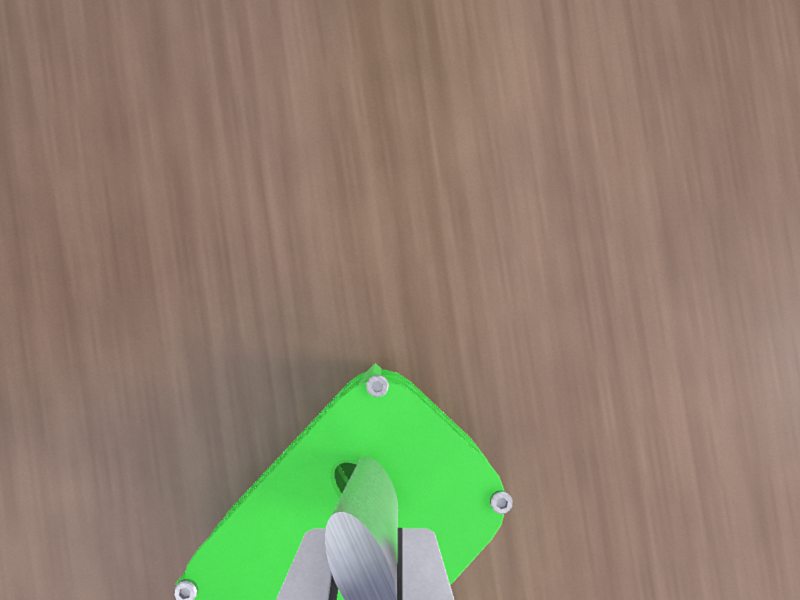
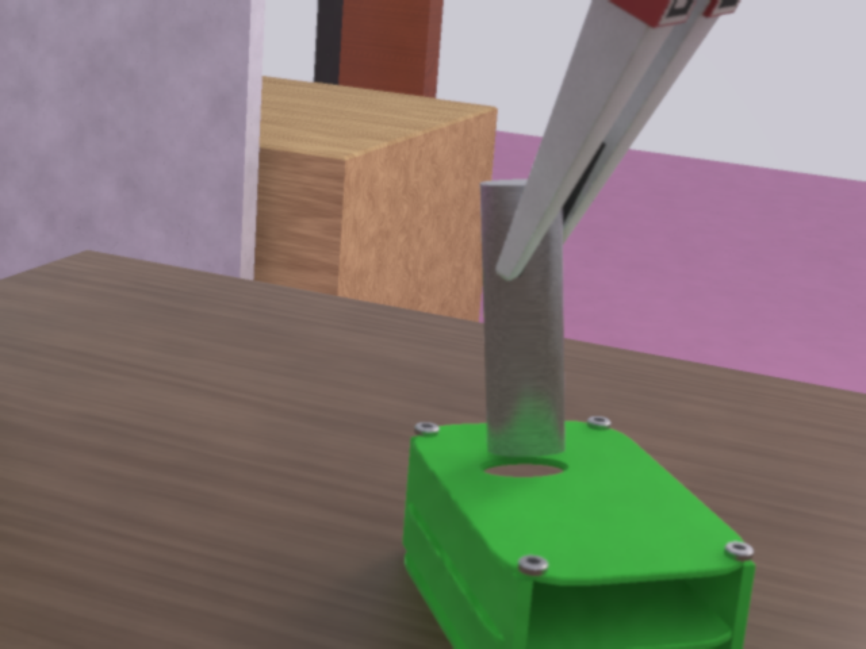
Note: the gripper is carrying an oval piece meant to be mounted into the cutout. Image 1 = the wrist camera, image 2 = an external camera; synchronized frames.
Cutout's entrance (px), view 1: (364, 492)
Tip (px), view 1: (377, 489)
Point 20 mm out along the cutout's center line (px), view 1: (361, 518)
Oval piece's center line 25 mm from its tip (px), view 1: (373, 510)
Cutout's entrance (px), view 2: (524, 466)
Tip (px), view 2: (526, 450)
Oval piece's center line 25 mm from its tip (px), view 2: (524, 352)
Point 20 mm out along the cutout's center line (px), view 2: (532, 389)
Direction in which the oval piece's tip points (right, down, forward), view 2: [0.04, 0.97, 0.26]
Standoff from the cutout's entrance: 2.7 mm
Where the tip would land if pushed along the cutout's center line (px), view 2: (525, 460)
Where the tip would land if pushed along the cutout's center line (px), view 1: (377, 486)
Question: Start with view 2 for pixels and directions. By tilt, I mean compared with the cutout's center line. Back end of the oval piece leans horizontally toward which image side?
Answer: Left
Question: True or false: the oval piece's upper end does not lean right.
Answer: true
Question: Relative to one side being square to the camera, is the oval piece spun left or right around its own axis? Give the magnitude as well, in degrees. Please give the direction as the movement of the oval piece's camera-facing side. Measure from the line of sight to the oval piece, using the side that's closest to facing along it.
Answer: 1° left
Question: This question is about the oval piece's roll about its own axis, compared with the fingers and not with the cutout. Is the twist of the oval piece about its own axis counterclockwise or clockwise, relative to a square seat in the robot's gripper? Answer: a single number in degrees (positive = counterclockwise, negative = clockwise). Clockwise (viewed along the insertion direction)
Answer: 26
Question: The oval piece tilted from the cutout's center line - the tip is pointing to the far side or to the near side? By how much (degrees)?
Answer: 1° to the near side
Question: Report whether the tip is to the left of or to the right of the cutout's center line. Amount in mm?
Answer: 0.1 mm right
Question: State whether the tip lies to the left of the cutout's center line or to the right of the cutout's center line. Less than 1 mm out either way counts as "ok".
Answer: ok
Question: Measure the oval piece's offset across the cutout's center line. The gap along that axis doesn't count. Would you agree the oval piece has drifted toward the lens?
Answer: No
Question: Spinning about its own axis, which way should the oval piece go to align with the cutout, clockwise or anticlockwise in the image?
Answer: It should go anticlockwise.
